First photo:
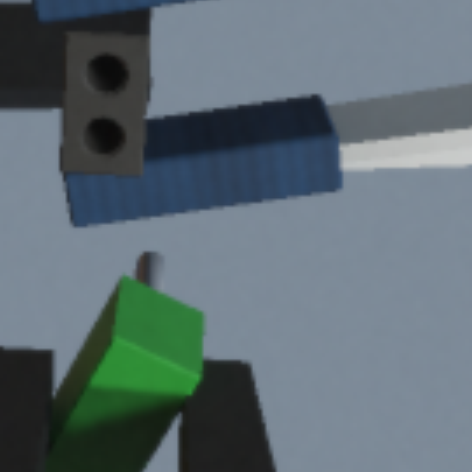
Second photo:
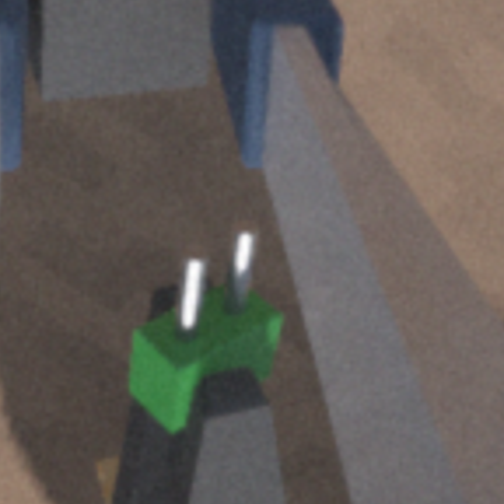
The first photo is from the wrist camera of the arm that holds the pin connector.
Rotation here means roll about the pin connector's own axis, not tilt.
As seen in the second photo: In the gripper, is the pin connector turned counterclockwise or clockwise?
Counterclockwise
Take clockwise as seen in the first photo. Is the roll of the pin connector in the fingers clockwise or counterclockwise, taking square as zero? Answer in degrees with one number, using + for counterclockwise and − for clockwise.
-23.4
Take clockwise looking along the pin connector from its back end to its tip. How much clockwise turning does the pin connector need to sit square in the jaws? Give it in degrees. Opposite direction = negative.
-23.4
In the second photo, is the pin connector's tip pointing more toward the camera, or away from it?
Toward
